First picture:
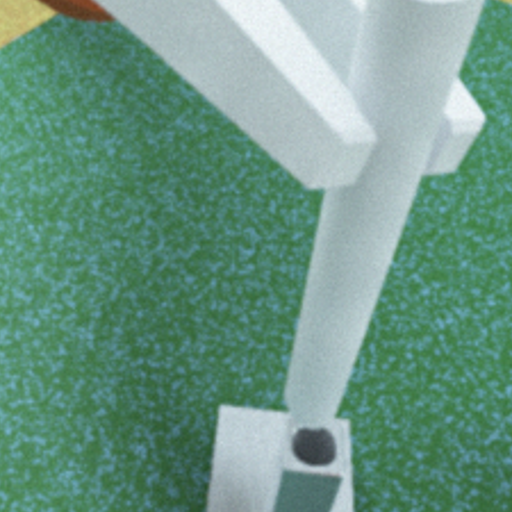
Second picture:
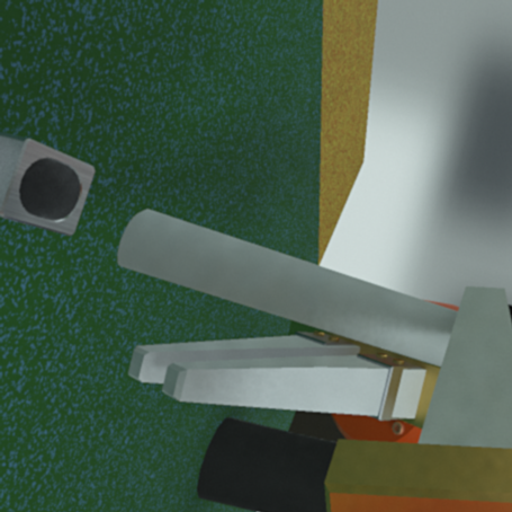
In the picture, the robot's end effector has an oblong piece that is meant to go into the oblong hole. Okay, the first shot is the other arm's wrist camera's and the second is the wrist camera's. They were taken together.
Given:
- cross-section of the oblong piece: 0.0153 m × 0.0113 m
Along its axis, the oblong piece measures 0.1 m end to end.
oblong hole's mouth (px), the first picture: (314, 445)
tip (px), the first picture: (309, 401)
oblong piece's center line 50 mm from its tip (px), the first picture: (348, 263)
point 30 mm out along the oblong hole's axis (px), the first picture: (340, 356)
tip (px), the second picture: (134, 237)
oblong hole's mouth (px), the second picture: (52, 190)
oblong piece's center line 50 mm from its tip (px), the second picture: (368, 312)
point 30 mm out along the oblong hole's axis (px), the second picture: (183, 223)
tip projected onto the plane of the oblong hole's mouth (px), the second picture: (58, 217)
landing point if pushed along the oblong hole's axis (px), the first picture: (296, 452)
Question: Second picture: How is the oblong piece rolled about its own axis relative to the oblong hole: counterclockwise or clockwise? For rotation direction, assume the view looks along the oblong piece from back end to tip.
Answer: counterclockwise
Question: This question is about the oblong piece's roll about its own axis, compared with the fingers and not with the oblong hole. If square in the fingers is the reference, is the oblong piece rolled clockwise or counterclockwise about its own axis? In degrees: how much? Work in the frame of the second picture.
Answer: clockwise, 11 deg
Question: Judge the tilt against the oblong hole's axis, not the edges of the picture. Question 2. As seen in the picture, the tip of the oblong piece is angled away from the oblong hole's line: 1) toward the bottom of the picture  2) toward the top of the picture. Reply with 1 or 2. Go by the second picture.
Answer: 2
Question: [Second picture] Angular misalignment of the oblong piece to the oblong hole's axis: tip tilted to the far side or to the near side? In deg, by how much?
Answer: near side, 19 deg
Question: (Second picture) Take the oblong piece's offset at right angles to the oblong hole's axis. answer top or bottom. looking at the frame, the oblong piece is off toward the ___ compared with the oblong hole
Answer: bottom
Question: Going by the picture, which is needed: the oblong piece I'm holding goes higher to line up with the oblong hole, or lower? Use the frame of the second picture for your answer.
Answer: higher
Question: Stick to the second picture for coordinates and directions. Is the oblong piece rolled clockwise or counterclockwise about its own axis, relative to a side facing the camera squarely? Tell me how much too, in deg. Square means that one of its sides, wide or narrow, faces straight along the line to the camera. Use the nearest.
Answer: counterclockwise, 21 deg
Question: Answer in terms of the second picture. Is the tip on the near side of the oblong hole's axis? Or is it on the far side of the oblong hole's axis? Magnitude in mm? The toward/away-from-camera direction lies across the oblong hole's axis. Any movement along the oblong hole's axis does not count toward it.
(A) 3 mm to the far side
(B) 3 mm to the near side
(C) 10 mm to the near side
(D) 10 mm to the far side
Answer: A
